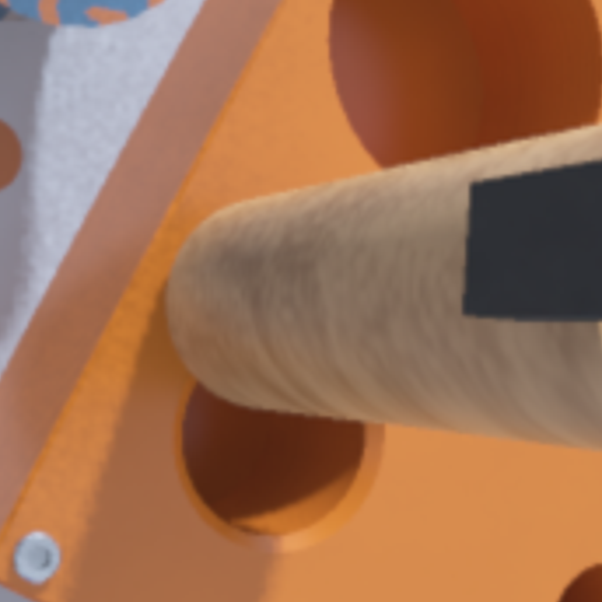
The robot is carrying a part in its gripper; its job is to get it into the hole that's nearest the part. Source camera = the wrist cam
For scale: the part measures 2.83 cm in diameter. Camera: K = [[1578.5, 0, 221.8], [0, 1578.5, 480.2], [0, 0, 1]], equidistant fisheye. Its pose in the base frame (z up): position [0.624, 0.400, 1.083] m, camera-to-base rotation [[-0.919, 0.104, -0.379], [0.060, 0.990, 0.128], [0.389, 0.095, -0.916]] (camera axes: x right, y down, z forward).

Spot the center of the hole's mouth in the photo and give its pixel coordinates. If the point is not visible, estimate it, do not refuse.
(282, 436)
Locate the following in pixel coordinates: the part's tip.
(266, 303)
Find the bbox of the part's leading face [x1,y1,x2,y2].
[166, 200, 360, 407]
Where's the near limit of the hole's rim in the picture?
(187, 431)
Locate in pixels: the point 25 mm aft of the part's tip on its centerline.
(340, 299)
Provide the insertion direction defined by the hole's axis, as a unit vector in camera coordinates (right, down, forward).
[-0.39, -0.10, 0.92]
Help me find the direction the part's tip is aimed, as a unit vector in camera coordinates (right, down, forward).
[-0.33, -0.09, 0.94]
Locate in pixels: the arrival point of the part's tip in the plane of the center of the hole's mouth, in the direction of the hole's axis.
(254, 303)
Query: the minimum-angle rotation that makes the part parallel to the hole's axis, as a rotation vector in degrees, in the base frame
[-1, -3, 0]
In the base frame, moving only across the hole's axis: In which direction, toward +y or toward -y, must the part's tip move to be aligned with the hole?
+y
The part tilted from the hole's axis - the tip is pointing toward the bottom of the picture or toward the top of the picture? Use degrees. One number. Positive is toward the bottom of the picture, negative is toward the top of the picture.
0
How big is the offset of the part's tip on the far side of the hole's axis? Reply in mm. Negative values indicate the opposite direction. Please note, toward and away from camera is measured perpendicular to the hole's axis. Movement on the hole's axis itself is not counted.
-6
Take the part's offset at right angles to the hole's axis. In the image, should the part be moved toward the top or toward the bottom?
Bottom
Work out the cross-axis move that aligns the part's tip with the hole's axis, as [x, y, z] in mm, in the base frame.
[-3.1, 18.6, 0.0]
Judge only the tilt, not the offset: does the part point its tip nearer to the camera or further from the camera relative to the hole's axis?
Further
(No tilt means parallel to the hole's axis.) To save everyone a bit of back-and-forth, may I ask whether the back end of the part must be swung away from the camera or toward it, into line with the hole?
Away
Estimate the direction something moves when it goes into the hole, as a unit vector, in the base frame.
[0.00, 0.00, -1.00]
